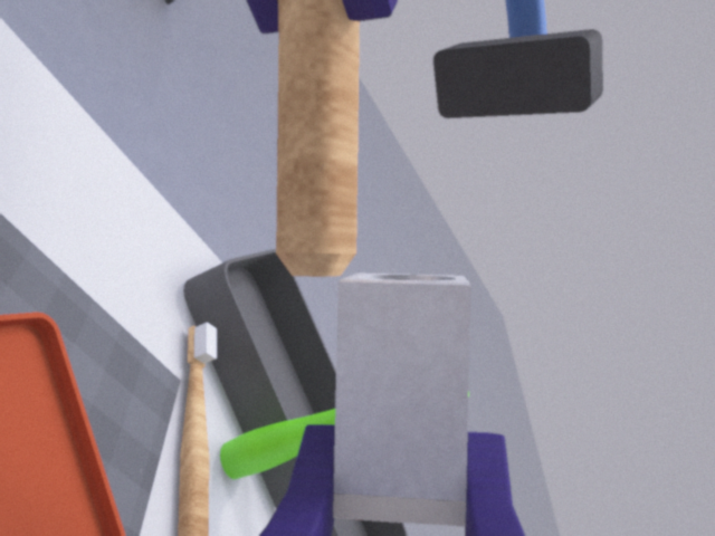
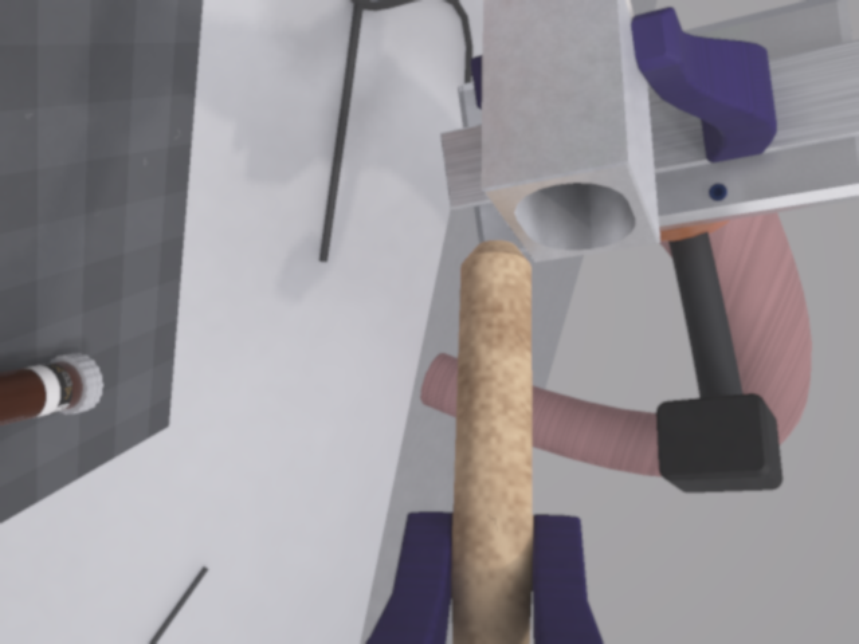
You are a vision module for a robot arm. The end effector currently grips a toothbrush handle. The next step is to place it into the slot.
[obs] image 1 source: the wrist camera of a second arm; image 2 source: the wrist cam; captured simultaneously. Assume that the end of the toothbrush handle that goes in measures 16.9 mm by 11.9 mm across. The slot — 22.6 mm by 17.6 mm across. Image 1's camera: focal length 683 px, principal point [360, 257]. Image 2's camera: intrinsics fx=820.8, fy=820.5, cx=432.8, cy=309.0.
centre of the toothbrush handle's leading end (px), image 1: [316, 275]
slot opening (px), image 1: [407, 277]
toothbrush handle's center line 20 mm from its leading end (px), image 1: [318, 162]
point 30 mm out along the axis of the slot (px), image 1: [411, 114]
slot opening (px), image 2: [575, 219]
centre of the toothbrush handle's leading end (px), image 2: [496, 253]
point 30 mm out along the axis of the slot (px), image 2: [583, 402]
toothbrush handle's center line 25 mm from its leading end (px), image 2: [494, 392]
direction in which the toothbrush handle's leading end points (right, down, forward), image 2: [0.04, -0.93, 0.38]
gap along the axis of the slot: 0.0002 m
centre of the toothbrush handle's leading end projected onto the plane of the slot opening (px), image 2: [496, 252]
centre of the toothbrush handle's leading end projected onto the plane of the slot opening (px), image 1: [316, 276]

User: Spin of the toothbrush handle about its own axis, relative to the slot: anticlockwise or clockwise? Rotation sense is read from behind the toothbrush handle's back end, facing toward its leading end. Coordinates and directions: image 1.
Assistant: clockwise

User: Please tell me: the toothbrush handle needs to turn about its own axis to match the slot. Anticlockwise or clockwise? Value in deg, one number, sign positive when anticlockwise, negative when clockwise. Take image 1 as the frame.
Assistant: 17

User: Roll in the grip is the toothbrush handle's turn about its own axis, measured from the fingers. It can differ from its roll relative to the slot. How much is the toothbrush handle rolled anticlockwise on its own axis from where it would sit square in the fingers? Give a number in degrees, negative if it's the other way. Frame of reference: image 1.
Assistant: 0

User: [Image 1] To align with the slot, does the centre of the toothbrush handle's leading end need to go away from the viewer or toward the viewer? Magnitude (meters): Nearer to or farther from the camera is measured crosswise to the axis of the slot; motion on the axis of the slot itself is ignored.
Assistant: 0.0053 m away

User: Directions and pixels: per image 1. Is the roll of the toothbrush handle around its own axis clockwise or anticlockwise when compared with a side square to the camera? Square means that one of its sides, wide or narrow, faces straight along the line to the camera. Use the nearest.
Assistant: clockwise
